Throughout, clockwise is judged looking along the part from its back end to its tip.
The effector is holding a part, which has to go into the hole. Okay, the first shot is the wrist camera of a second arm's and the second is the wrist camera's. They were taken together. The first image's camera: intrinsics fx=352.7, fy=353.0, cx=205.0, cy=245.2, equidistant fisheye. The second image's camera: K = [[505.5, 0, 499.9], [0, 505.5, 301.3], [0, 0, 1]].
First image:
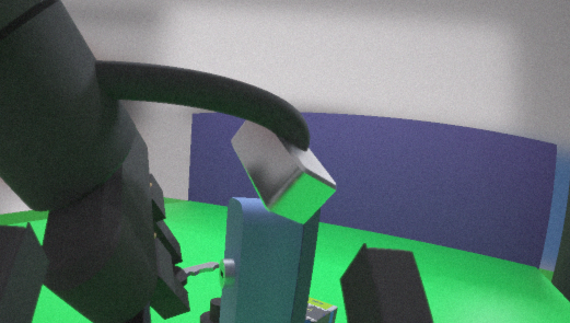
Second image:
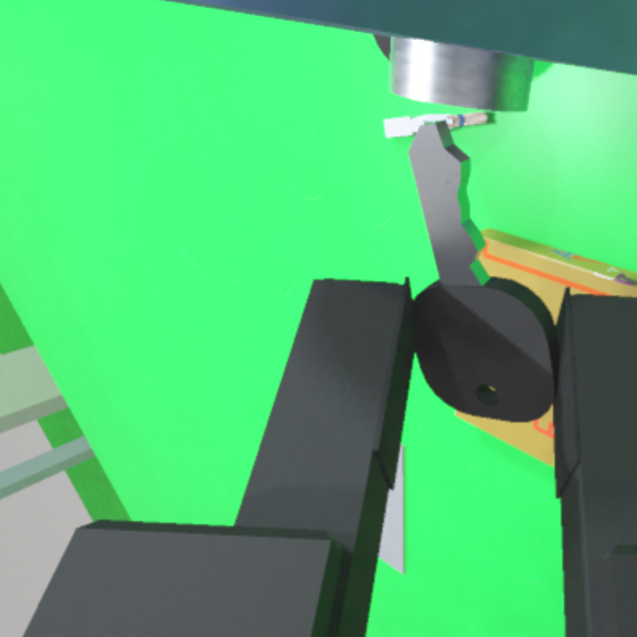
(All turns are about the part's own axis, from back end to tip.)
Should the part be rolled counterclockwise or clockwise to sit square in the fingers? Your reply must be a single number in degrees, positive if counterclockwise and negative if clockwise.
-25.2
